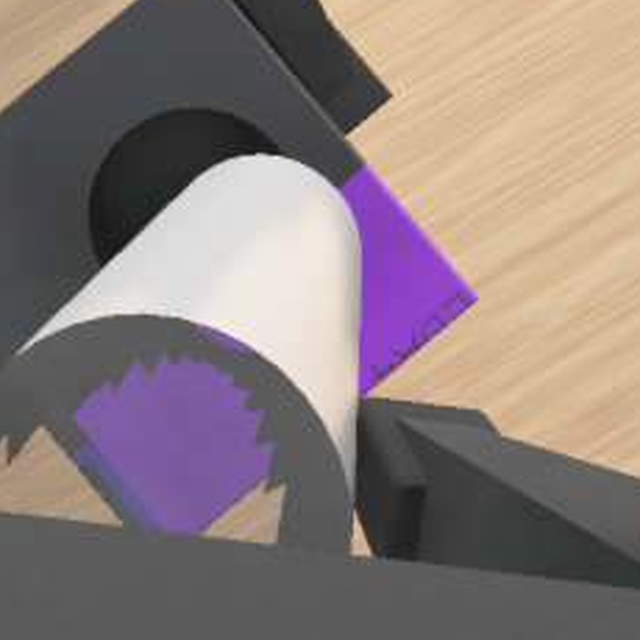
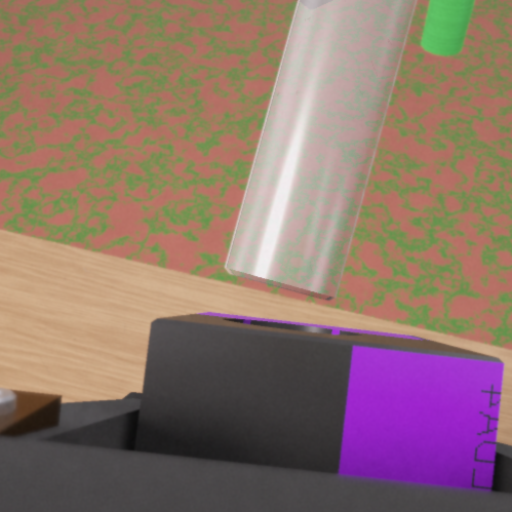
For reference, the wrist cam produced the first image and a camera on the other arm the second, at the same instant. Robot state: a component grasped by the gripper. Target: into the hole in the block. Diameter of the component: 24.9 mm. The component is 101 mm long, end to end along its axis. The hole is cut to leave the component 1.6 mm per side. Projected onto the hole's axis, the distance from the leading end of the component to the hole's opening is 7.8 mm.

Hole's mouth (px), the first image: (195, 215)
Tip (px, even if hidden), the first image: (261, 253)
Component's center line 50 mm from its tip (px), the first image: (224, 338)
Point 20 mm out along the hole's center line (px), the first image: (198, 225)
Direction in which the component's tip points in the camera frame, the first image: [0.13, -0.02, 0.99]
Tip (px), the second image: (279, 287)
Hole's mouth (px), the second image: (292, 326)
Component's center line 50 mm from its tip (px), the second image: (340, 65)
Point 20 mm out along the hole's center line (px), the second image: (303, 228)
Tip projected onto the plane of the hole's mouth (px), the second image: (275, 323)
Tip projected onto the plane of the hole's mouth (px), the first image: (258, 247)
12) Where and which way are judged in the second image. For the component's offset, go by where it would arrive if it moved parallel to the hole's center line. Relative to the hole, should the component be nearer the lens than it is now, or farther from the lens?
Nearer
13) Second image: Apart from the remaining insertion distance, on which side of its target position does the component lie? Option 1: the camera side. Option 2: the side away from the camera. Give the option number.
2
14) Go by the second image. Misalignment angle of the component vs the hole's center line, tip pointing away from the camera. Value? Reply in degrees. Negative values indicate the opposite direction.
2
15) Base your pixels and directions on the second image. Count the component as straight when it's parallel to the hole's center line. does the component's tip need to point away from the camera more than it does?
no
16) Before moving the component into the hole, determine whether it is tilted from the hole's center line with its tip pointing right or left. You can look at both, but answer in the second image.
Left
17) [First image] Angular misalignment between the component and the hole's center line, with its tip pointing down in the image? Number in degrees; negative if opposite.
-4
